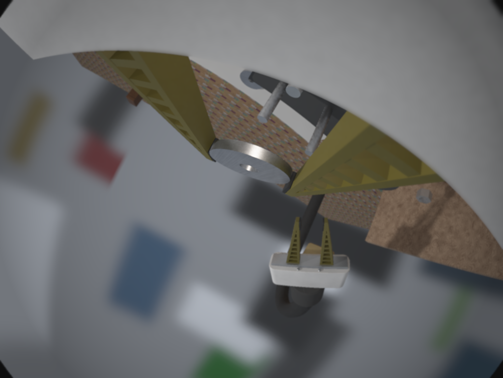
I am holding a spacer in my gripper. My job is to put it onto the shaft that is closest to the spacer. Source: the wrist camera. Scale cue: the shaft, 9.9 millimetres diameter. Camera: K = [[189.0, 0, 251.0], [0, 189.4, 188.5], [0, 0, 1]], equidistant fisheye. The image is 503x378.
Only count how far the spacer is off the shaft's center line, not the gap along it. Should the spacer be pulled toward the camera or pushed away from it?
pushed
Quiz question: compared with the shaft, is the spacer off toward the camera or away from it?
Toward it
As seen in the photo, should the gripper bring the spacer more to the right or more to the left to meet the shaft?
It should bring it more to the right.
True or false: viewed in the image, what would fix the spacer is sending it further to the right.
True
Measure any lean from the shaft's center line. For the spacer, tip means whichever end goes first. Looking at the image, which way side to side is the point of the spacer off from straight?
Left
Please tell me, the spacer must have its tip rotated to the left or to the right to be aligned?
To the right.
